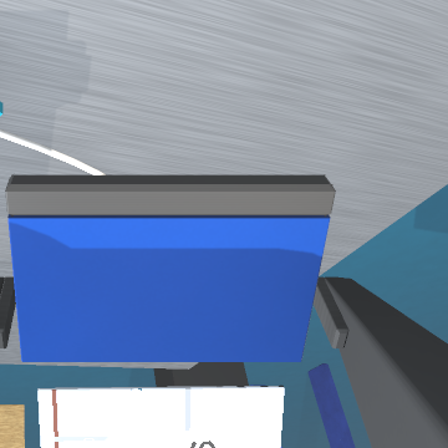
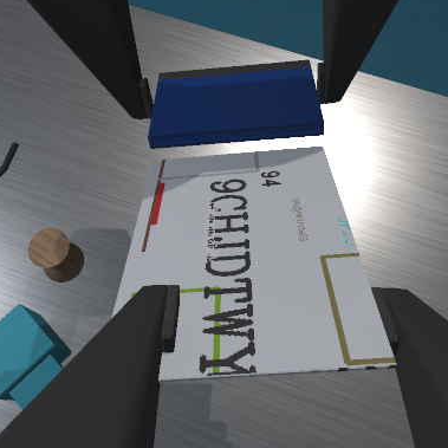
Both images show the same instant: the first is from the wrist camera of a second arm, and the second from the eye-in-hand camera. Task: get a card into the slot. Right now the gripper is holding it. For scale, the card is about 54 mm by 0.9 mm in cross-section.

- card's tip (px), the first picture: (160, 387)
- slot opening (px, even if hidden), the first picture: (160, 352)
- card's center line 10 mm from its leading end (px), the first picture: (160, 426)
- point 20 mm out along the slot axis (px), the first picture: (157, 417)
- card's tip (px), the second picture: (237, 154)
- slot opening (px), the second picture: (235, 135)
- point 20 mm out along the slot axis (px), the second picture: (236, 175)
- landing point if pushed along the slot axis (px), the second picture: (236, 134)
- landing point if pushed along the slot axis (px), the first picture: (162, 353)

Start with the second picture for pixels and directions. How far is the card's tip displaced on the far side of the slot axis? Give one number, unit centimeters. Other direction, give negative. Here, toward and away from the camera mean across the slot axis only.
-0.04

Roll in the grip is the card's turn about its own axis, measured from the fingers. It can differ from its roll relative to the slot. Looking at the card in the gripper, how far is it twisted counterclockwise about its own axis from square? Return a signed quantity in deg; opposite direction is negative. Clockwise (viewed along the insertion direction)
+6

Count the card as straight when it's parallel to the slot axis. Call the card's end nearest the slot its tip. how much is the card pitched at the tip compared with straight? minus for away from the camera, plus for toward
-12°

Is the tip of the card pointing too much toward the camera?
No
